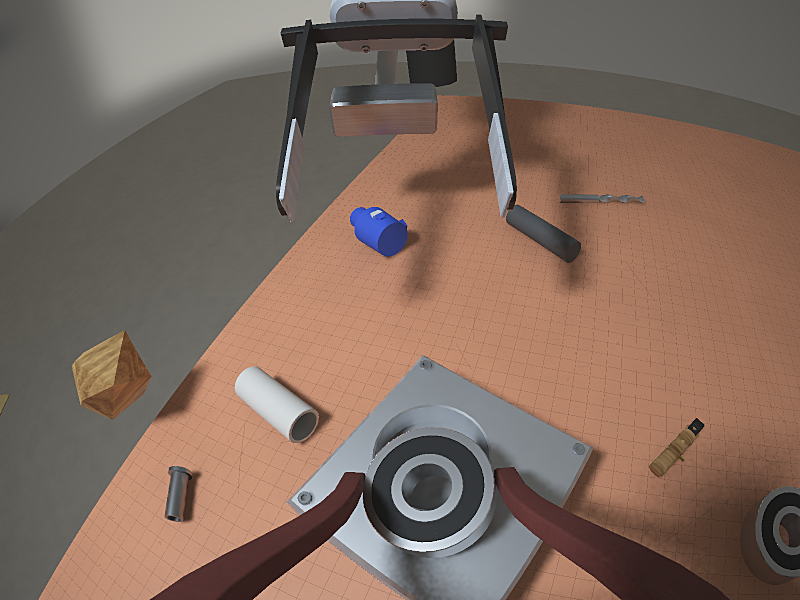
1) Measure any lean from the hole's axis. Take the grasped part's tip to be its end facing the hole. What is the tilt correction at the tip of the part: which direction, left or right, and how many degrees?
Left, 11°

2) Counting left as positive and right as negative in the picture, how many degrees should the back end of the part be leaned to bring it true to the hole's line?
-11°

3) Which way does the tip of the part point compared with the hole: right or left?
Right

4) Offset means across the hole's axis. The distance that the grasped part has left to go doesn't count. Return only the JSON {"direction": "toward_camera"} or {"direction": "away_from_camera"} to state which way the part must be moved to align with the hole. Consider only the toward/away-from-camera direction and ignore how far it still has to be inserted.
{"direction": "away_from_camera"}

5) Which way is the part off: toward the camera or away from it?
Toward the camera, 18.5 mm.

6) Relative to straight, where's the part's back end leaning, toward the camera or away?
It's leaning toward the camera.

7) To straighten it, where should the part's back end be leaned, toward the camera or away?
It should be leaned away from the camera.

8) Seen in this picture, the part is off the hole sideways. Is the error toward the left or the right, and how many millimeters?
Toward the right, 1.1 mm
